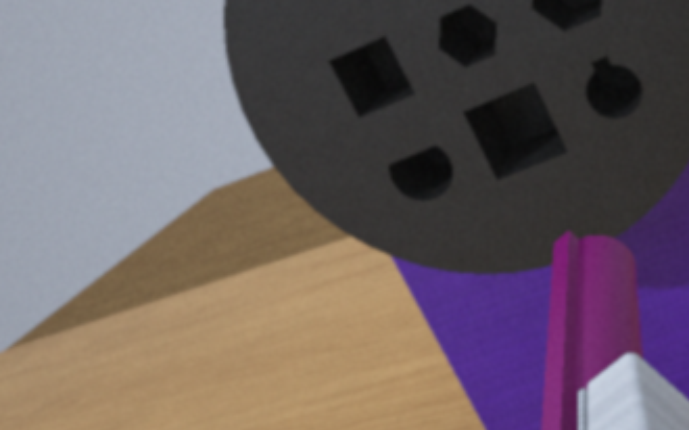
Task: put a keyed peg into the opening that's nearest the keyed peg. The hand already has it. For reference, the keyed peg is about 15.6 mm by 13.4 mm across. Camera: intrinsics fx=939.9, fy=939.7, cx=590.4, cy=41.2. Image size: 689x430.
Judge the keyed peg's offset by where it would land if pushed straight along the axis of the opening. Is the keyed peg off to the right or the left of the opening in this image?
The right
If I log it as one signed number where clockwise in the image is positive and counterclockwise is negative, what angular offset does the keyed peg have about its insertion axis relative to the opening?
-19°
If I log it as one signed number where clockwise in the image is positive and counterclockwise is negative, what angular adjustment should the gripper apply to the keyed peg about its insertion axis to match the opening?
19°
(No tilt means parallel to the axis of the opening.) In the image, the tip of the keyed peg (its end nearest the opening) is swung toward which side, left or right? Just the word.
left
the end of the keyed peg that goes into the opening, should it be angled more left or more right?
right
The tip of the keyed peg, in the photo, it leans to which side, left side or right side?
left
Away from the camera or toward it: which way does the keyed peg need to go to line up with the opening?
toward
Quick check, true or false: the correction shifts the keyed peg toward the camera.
True
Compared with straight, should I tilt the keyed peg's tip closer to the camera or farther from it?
Farther from the camera.
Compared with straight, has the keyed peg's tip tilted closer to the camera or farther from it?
Closer to the camera.
